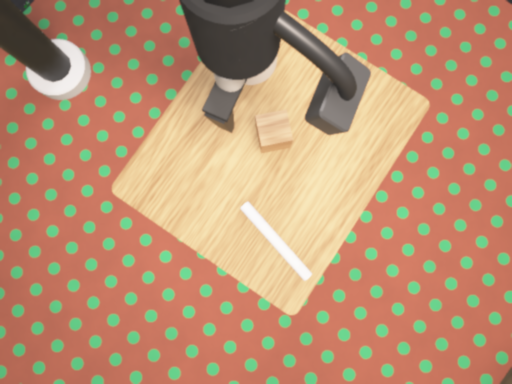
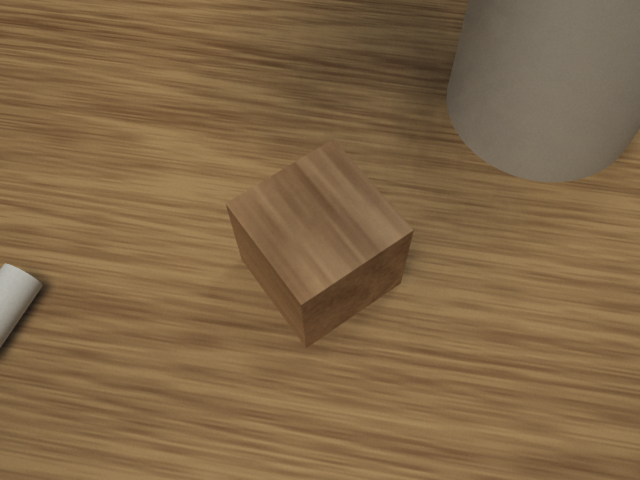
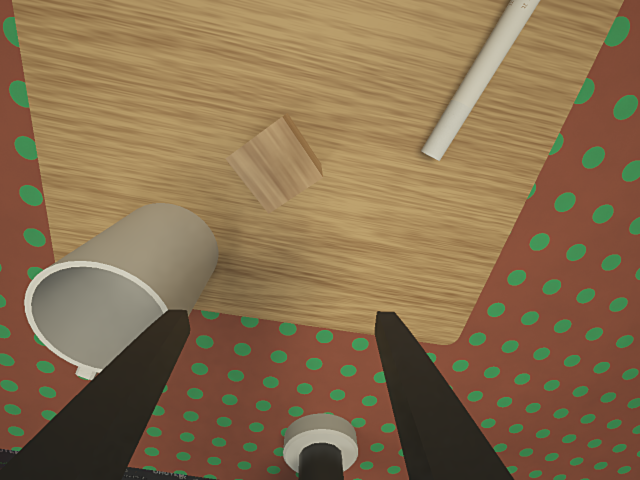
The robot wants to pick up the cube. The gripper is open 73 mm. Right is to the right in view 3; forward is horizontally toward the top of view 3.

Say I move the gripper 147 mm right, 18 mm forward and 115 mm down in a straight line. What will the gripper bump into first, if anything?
Nothing
